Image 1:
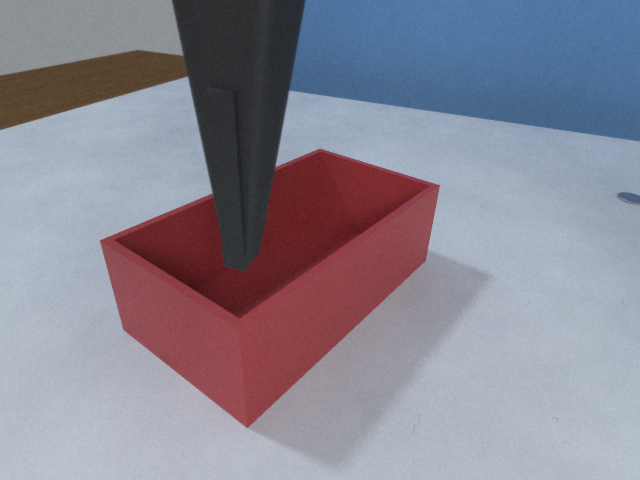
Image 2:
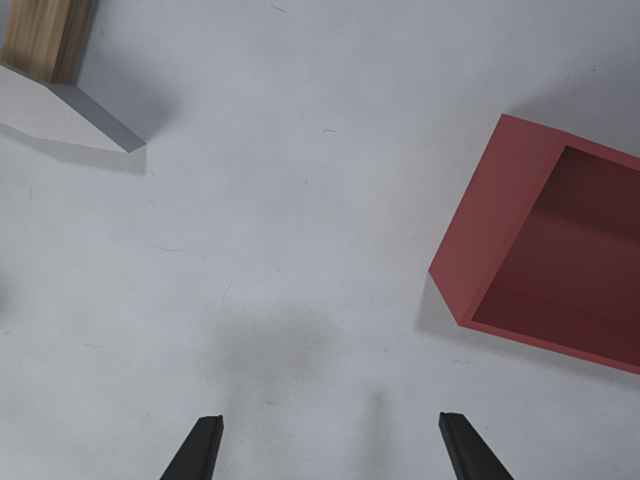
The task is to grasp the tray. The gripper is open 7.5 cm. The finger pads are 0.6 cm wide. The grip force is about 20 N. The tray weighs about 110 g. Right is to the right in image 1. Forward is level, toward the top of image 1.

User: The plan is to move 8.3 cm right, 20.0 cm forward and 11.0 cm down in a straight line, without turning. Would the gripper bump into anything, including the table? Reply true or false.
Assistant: true
